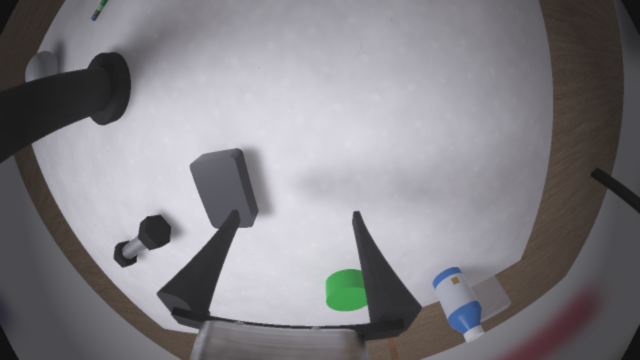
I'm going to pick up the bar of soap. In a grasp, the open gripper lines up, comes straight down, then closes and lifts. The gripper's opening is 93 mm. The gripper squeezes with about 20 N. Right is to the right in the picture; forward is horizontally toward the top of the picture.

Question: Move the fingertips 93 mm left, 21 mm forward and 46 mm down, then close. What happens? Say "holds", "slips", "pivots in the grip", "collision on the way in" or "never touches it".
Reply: holds
